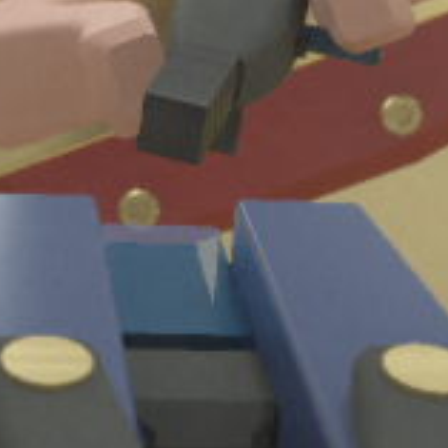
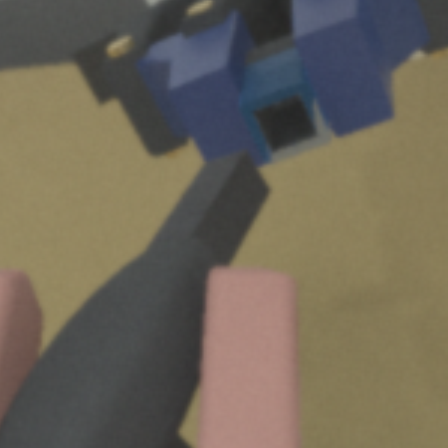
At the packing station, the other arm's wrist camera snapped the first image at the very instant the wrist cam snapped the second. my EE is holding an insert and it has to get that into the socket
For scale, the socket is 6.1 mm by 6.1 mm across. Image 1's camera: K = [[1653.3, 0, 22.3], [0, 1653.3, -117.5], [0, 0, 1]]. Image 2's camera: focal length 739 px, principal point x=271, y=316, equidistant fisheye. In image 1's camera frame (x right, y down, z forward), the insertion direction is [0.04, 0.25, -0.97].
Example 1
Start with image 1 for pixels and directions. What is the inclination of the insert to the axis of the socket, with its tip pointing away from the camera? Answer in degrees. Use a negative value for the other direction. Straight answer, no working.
-8

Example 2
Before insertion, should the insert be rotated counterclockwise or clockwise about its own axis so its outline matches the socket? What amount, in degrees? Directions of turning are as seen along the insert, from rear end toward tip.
clockwise, 5°

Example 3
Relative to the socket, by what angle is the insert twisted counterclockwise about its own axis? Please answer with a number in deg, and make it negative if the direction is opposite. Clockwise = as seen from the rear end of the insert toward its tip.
5

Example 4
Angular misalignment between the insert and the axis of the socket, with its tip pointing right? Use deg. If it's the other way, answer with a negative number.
-19

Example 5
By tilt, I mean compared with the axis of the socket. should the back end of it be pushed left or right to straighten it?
left

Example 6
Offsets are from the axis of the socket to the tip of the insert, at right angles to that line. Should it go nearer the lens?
No

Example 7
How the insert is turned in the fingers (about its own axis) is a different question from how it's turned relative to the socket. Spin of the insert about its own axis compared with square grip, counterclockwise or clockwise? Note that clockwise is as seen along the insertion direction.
counterclockwise
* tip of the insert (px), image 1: x=171, y=129
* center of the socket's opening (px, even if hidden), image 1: x=149, y=285
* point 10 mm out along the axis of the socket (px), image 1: x=134, y=222
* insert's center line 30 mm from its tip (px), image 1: x=239, y=24
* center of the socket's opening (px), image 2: x=285, y=124
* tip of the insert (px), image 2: x=238, y=175
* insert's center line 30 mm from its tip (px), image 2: x=103, y=398
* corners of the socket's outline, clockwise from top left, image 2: x=253, y=112, x=299, y=95, x=316, y=135, x=272, y=152
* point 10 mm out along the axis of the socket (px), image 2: x=286, y=158
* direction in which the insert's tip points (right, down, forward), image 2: [0.32, -0.70, 0.64]
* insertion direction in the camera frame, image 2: [0.01, -0.62, 0.78]
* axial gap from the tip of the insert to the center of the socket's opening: 19 mm
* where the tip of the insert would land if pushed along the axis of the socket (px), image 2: x=246, y=107
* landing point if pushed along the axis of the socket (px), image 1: x=205, y=233
